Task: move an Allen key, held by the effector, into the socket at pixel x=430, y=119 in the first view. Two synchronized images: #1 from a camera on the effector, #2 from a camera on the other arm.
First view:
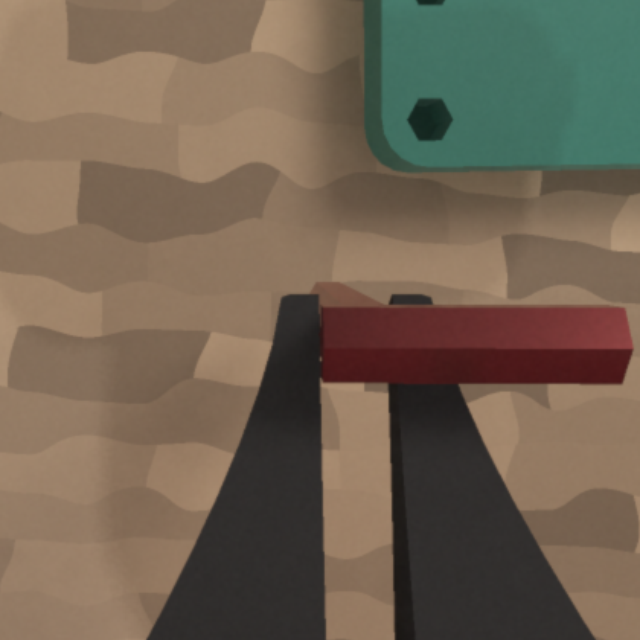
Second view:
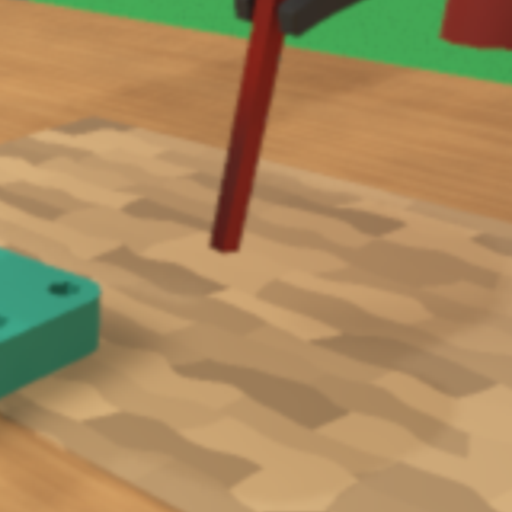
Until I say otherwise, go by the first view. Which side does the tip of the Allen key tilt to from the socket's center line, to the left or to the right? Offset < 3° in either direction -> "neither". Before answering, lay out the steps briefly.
Tip at [327, 301]
50 mm back along its center line: [345, 321]
If it were straight, that would be at [388, 331]
The difference has a component of 42.2 px to the left
At about 6.79 px/mm, that's 42.2 / 6.79 = 6.2 mm
Its back end leans asin(6.2 / 50) = 7° that way, so its tip points to the right
Answer: right

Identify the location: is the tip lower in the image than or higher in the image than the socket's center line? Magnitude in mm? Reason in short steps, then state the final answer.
Tip at [327, 301], socket at [430, 119]
Gap along the axis ≈ 7.0 mm
Pushed straight in, it lands at [321, 298]
Its miss has a component of 179.2 px toward the bottom of the picture
Scale that way ≈ 4.66 px/mm
Offset = 179.2 / 4.66 = 38.5 mm
Answer: lower, 38.5 mm

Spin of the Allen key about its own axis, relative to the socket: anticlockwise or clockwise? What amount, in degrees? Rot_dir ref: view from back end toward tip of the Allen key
clockwise, 1°

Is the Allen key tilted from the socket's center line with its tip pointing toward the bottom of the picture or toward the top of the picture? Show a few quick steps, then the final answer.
Tip at [327, 301]
50 mm back along its center line: [345, 321]
If it were straight, that would be at [388, 331]
The difference has a component of 10.1 px toward the top of the picture
At about 6.85 px/mm, that's 10.1 / 6.85 = 1.5 mm
Its back end leans asin(1.5 / 50) = 2° that way, so its tip points toward the bottom of the picture
Answer: down

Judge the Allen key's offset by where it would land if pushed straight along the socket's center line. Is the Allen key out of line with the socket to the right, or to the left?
left

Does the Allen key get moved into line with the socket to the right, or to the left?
right
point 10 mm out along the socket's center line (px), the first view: [445, 112]
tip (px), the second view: [224, 247]
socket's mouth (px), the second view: [63, 289]
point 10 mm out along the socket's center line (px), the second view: [64, 254]
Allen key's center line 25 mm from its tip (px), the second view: [242, 160]
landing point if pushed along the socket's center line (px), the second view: [221, 271]

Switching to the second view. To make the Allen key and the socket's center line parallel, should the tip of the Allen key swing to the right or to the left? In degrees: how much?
right, 4°

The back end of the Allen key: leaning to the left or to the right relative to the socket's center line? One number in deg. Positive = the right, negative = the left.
4
